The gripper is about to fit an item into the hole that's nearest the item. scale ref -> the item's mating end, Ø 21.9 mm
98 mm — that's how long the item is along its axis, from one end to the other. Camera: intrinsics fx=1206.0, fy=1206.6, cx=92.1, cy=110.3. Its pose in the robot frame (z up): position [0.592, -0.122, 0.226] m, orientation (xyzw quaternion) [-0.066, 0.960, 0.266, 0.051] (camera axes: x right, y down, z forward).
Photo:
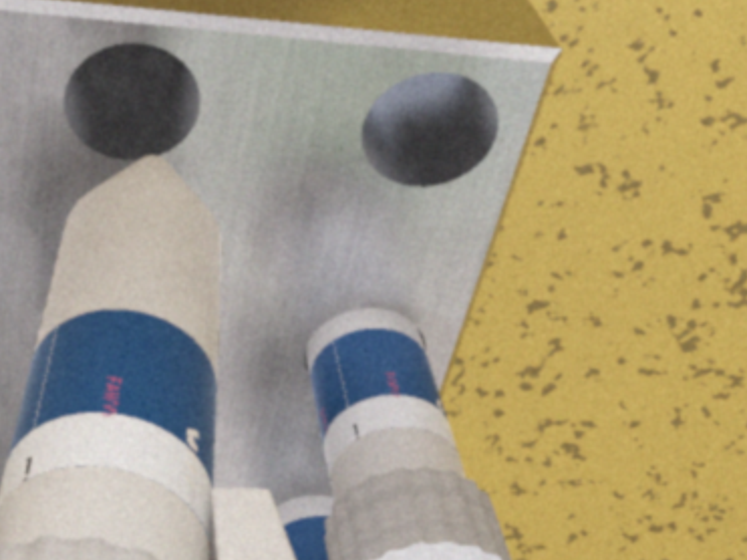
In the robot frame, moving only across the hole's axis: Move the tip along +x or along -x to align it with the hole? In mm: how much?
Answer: +x, 3 mm
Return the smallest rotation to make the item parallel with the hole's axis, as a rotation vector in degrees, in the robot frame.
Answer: [-2, -6, 0]
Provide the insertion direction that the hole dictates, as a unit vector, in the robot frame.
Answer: [0.12, 0.00, -0.99]
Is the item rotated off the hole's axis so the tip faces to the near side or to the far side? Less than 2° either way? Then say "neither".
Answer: far side
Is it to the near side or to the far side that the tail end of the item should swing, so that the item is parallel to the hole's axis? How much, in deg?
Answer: far side, 3°
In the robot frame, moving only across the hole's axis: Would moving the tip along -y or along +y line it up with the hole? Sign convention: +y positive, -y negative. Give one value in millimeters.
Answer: 1
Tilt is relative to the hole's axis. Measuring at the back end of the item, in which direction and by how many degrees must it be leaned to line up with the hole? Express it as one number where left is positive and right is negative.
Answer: -6°
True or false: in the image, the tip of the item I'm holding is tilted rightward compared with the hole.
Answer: True
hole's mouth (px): [132, 103]
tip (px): [152, 171]
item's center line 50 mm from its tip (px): [121, 394]
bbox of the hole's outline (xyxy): [63, 43, 200, 160]
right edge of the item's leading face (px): [170, 171]
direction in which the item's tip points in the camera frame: [0.12, -0.47, 0.87]
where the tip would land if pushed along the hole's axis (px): [149, 101]
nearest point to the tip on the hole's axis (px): [133, 173]
